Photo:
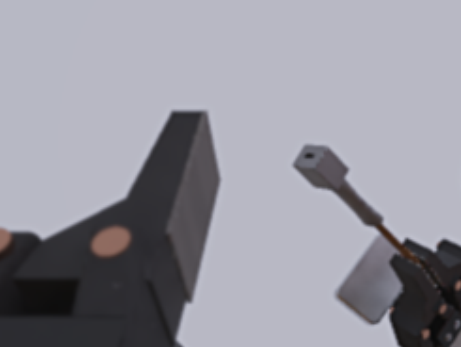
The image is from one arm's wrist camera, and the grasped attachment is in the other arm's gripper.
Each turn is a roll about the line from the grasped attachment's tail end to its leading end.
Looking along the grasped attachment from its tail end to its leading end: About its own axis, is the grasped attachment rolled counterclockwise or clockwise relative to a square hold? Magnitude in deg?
9° clockwise
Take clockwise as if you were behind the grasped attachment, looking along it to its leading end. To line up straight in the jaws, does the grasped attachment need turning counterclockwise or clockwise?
Counterclockwise
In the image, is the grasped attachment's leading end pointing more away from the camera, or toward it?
Toward
